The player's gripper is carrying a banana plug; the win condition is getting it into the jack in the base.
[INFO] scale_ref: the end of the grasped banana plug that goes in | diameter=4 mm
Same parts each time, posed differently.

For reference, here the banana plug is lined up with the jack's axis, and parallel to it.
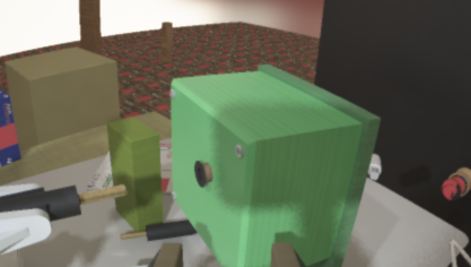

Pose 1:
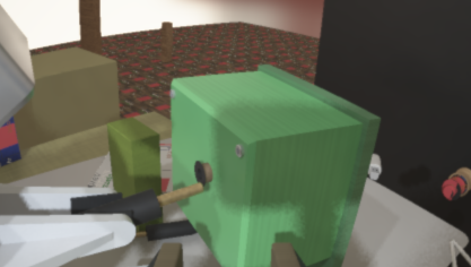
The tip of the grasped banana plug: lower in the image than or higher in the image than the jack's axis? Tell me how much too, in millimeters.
4.9 mm lower
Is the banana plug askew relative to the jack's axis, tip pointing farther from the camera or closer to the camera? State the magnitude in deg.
6° closer
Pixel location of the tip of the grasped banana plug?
(202, 186)
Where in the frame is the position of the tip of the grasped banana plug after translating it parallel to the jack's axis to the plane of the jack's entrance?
(210, 185)
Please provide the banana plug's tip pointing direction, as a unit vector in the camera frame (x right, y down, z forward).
[0.90, -0.31, 0.32]

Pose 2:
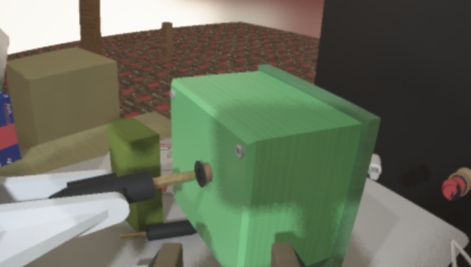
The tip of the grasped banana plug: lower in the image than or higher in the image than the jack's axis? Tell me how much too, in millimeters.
0.0 mm
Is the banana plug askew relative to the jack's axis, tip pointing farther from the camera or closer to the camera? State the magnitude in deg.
0°
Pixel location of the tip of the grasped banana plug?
(195, 175)
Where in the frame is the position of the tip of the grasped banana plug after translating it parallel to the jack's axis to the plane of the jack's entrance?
(199, 174)
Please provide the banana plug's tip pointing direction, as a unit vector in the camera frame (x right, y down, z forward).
[0.88, -0.20, 0.42]

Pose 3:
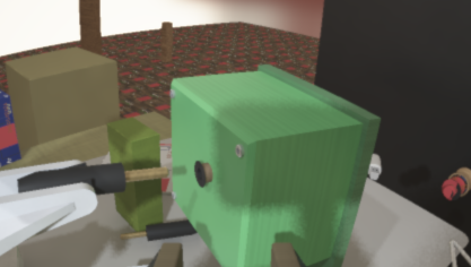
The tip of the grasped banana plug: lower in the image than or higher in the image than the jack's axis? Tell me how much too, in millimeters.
3.2 mm higher
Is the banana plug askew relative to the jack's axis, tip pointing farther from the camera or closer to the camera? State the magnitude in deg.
4° farther
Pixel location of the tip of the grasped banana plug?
(167, 172)
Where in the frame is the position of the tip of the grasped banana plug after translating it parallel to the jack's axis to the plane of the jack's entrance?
(197, 166)
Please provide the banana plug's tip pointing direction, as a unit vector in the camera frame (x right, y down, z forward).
[0.87, -0.12, 0.49]

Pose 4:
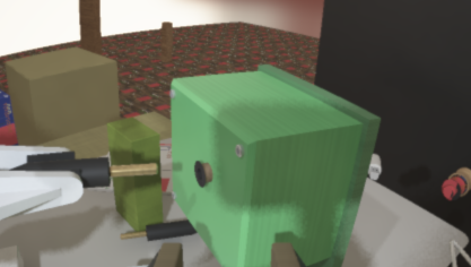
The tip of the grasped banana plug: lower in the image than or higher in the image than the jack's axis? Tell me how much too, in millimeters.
5.1 mm higher
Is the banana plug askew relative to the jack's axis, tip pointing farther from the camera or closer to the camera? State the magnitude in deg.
12° closer
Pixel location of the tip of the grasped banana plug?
(157, 168)
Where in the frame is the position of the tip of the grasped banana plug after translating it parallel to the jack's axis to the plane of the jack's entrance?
(199, 160)
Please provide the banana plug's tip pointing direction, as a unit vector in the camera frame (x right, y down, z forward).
[0.97, -0.06, 0.22]

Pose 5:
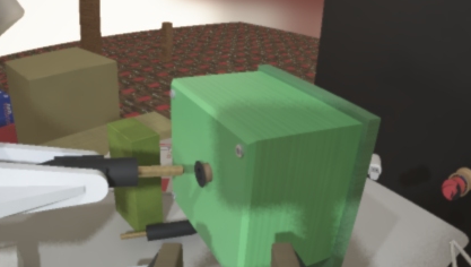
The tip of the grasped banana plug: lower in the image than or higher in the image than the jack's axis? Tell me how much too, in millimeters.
2.6 mm higher
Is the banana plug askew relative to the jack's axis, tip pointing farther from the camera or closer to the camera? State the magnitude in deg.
2° closer
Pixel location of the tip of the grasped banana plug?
(183, 170)
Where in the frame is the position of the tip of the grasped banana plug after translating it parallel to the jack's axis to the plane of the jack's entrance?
(199, 167)
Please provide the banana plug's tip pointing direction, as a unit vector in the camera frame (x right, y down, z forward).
[0.92, -0.04, 0.38]

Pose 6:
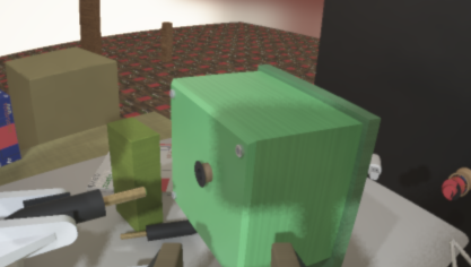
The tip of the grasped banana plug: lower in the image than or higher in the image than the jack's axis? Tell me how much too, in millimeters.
2.2 mm lower
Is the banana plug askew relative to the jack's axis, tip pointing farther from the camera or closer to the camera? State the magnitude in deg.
3° farther
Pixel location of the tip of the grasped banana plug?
(145, 191)
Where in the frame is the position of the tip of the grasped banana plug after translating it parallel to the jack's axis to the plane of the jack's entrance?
(193, 181)
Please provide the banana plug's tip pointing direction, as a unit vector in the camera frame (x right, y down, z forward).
[0.86, -0.23, 0.46]

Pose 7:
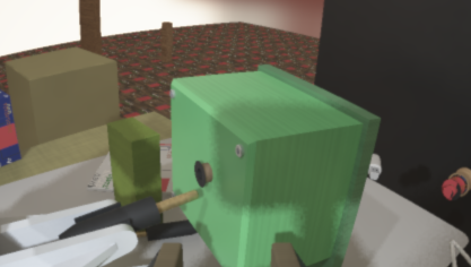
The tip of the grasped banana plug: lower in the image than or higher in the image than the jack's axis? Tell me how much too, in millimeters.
7.3 mm lower
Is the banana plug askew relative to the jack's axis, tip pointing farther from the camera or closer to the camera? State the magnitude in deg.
2° closer
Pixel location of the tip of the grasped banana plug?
(197, 193)
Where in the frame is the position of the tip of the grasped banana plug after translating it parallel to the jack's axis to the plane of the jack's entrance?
(201, 192)
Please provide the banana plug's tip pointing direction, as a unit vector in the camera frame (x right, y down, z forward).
[0.87, -0.33, 0.38]
